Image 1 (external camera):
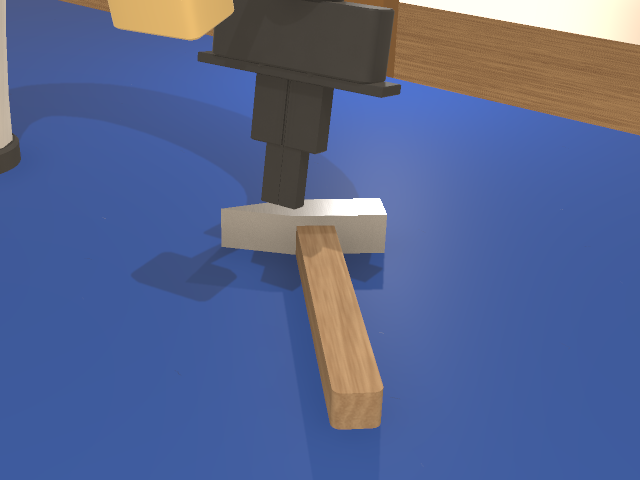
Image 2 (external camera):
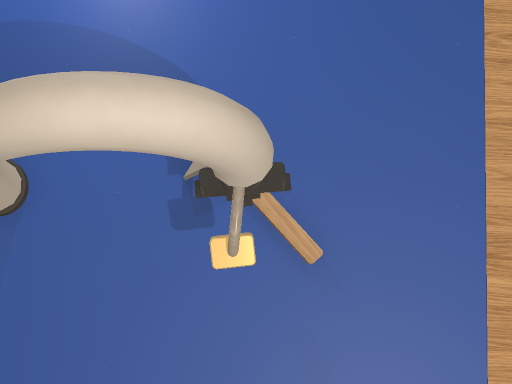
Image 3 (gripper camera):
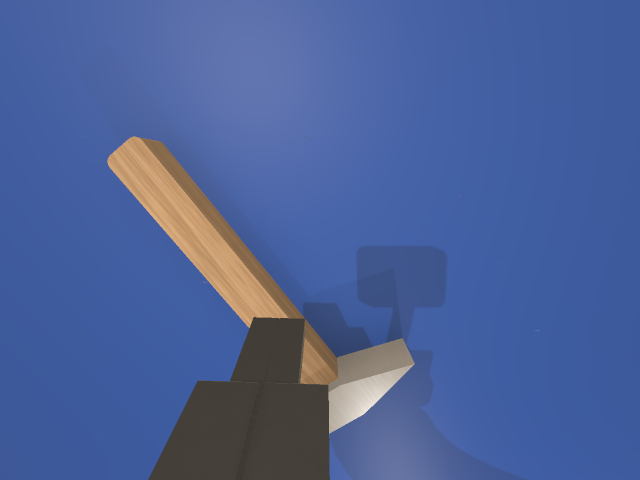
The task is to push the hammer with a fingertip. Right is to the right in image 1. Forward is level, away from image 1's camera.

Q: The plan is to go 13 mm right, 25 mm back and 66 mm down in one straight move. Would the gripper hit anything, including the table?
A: Yes.
